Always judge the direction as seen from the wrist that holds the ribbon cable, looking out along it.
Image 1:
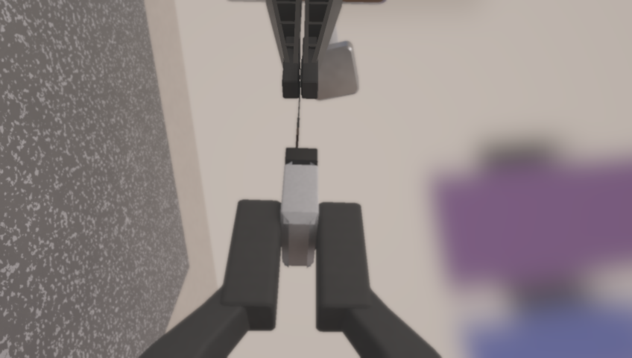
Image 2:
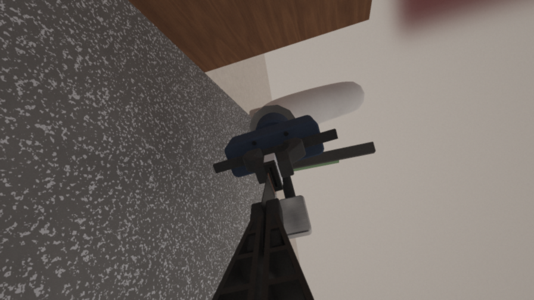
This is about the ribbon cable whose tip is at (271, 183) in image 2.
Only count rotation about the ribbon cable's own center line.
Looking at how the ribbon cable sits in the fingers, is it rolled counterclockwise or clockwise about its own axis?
Counterclockwise
